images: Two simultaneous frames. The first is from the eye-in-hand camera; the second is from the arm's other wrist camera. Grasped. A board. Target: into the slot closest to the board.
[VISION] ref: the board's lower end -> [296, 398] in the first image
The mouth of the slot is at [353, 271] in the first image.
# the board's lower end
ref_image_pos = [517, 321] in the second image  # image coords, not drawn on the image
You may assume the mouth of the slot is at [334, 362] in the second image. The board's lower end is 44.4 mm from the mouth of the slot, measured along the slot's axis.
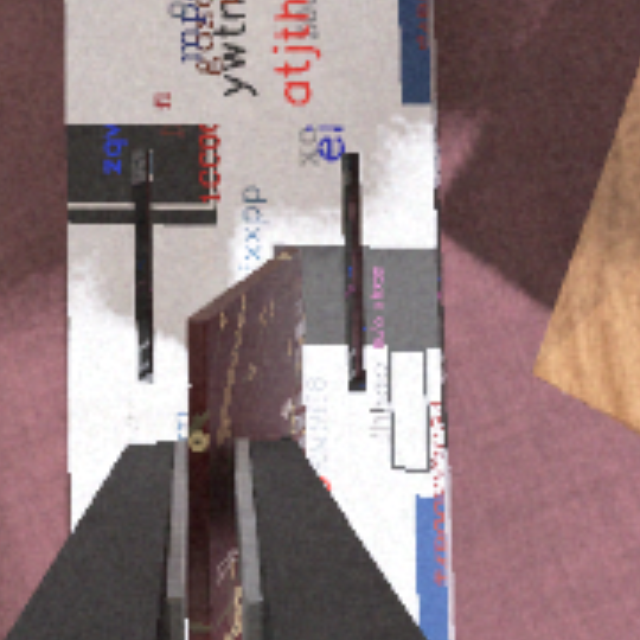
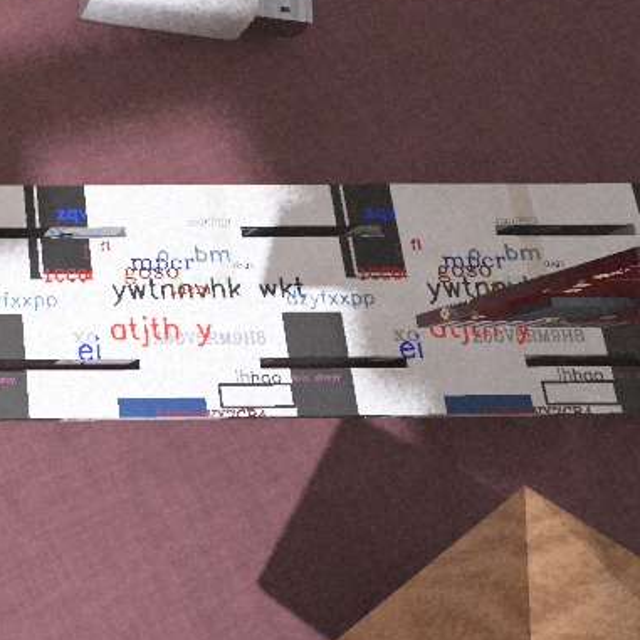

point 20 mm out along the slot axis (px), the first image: [321, 302]
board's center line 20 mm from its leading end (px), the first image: [246, 457]

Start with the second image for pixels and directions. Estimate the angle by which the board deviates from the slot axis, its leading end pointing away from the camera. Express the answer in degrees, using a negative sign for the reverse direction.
0
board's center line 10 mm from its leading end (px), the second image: [589, 303]
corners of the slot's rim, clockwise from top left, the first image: [341, 152], [358, 152], [365, 393], [347, 392]

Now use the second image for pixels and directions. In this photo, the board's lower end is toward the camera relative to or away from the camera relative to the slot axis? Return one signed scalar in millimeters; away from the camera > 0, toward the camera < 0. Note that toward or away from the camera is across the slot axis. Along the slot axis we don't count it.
-4.6

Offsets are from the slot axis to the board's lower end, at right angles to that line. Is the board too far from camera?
No
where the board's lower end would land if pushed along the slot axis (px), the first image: [372, 309]
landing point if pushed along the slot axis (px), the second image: [313, 374]
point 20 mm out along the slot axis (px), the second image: [411, 341]
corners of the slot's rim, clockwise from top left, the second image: [259, 357], [406, 356], [408, 367], [261, 368]

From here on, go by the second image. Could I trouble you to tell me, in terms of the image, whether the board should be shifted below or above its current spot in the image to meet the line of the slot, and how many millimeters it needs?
Above, 1.1 mm

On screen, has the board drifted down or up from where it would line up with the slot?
Down
